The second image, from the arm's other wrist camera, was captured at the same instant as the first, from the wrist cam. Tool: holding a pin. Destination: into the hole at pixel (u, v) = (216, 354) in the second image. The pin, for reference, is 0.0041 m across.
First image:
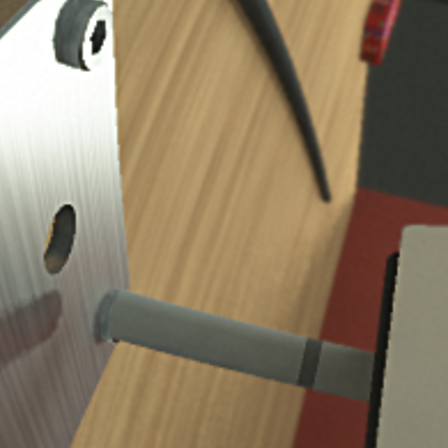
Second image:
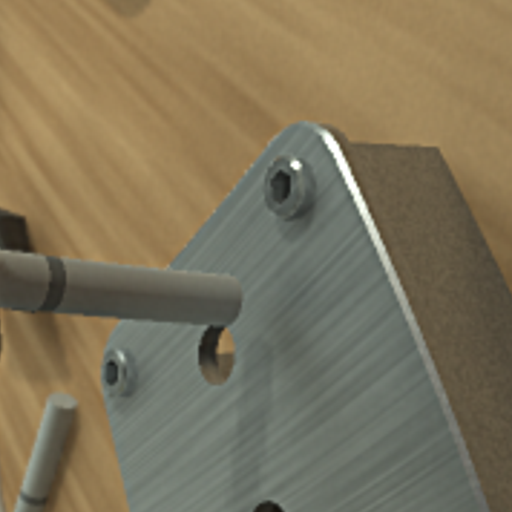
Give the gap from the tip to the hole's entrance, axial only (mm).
4 mm
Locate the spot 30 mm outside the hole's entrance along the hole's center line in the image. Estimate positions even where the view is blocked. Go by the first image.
(445, 340)
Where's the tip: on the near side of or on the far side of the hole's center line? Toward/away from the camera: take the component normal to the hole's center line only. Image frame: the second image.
near side
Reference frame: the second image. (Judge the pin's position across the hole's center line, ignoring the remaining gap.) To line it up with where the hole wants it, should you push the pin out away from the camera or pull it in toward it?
Push out
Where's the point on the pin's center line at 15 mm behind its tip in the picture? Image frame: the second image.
(63, 285)
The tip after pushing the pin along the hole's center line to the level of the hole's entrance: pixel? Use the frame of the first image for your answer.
(76, 301)
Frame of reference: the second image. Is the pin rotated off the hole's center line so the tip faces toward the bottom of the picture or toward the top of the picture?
down
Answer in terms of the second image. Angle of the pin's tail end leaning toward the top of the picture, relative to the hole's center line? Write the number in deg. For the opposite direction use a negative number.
5
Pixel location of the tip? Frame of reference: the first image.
(117, 314)
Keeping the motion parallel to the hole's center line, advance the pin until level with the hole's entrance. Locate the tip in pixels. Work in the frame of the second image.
(264, 299)
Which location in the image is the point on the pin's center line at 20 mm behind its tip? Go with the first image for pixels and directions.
(351, 372)
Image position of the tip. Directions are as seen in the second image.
(226, 300)
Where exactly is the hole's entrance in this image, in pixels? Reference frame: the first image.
(60, 239)
